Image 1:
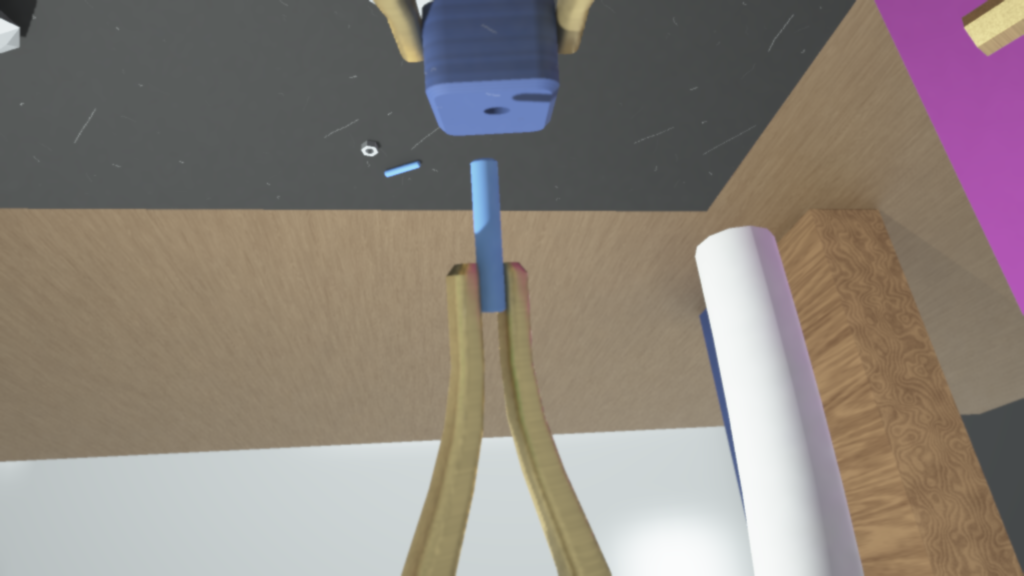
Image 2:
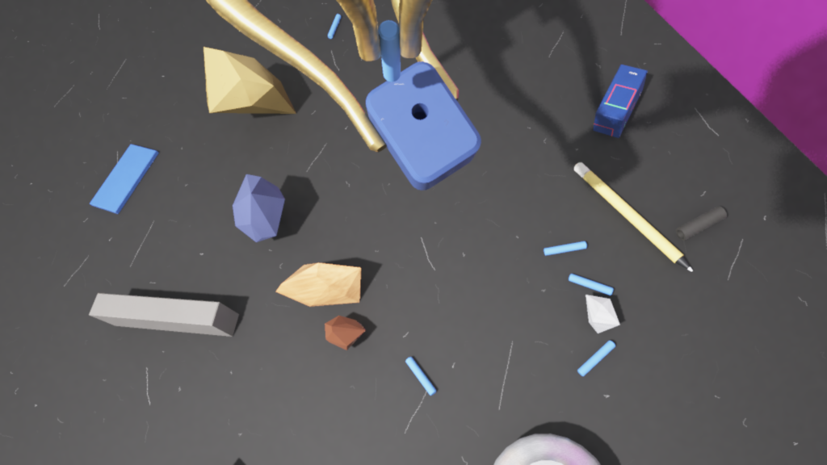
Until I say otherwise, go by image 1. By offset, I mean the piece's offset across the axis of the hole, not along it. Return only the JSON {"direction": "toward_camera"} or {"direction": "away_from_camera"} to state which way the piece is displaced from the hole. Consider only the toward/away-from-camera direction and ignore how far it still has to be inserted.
{"direction": "toward_camera"}

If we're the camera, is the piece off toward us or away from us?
toward us

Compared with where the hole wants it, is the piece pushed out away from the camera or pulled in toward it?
Pulled in

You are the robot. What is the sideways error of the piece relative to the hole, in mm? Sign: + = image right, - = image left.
-2.9 mm
